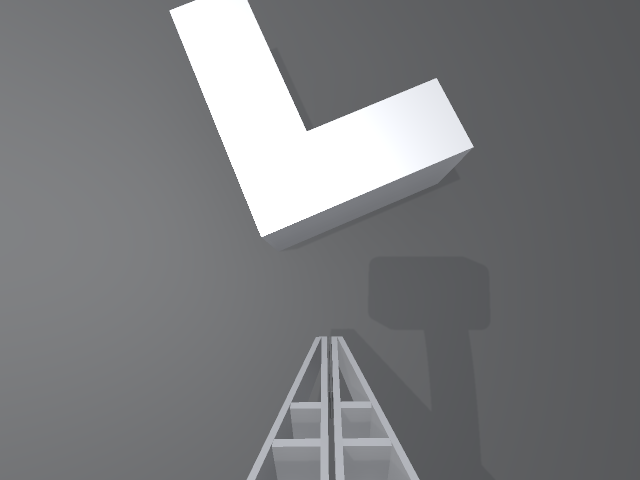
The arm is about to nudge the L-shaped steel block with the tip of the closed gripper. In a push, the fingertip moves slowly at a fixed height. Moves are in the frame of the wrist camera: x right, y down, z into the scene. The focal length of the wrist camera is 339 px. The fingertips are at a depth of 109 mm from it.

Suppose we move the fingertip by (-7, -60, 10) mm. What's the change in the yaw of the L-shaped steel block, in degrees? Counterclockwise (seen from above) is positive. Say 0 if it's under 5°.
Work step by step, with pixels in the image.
The push goes from (329, 349) to (308, 170).
In the image, it goes mostly up.
The center of mass is at (301, 139).
The push's line passes through the center of mass.
Pushing up, through the center of mass, slides it with almost no turn.
Answer: 0
